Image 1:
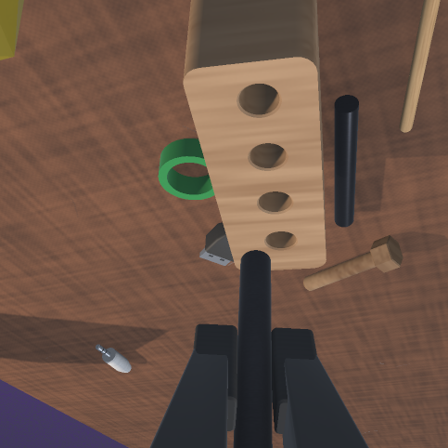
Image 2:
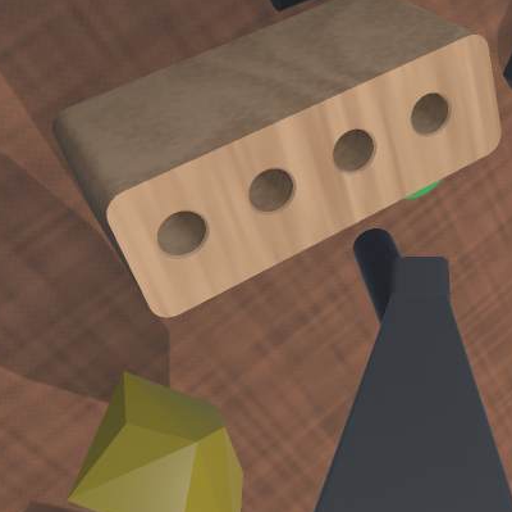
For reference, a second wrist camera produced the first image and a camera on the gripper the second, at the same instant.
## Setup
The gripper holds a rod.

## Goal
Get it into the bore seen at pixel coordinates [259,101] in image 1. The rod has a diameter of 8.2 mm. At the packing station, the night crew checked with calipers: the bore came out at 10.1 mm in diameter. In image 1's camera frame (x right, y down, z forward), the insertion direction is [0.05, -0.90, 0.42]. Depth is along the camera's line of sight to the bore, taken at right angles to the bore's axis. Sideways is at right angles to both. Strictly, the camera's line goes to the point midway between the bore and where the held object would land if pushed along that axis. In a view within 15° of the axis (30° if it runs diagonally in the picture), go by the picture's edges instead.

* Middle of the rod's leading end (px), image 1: (255, 261)
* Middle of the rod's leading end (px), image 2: (373, 246)
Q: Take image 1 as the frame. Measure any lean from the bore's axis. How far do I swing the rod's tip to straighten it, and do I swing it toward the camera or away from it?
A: 17°, toward the camera
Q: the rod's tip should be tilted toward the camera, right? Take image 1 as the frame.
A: yes
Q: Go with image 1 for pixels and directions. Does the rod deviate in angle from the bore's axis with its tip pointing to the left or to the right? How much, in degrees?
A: 0°
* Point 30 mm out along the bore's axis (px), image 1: (256, 199)
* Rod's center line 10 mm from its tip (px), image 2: (385, 274)
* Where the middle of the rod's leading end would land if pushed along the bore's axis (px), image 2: (310, 189)
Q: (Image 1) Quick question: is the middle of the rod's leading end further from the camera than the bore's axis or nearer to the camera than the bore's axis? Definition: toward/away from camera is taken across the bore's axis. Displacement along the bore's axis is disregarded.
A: Further
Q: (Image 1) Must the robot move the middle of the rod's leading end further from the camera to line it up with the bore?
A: No
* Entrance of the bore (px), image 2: (182, 234)
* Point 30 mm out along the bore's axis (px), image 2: (237, 307)
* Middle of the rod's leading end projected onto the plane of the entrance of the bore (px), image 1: (258, 178)
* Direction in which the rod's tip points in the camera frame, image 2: [-0.28, -0.47, 0.84]
